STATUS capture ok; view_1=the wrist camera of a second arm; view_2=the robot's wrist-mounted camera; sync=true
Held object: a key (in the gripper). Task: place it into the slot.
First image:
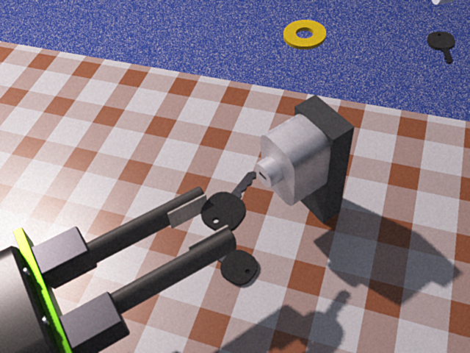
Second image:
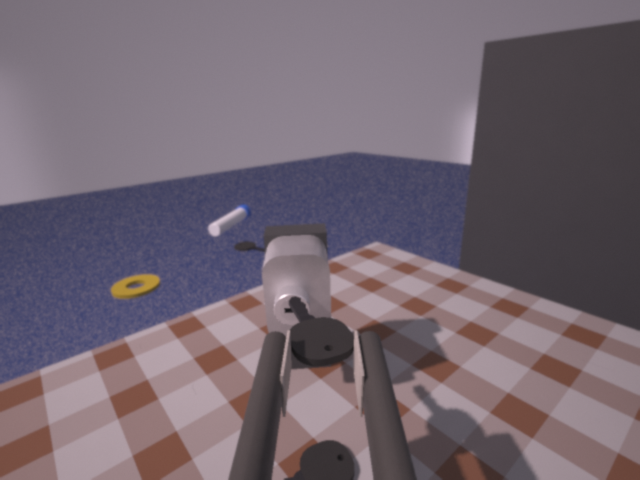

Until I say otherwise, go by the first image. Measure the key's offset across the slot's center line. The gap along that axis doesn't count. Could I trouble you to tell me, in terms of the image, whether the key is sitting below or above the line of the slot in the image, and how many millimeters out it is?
Above, 5 mm

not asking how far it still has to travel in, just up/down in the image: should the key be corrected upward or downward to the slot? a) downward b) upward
a

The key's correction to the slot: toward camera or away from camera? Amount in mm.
Away from camera, 11 mm.

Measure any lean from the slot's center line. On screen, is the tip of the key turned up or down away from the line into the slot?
up

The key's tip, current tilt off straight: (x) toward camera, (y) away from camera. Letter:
y
